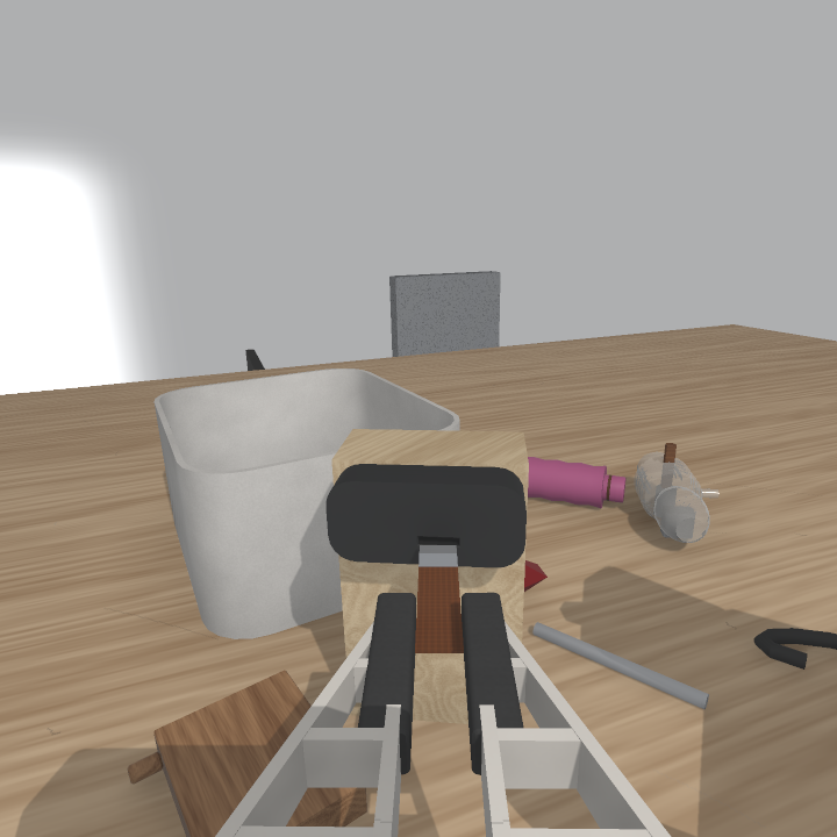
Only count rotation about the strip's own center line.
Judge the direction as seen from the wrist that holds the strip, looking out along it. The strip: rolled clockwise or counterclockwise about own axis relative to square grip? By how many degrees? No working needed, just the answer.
0.0°
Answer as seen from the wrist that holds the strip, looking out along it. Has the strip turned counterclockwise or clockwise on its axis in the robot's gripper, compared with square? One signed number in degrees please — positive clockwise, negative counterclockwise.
0.0
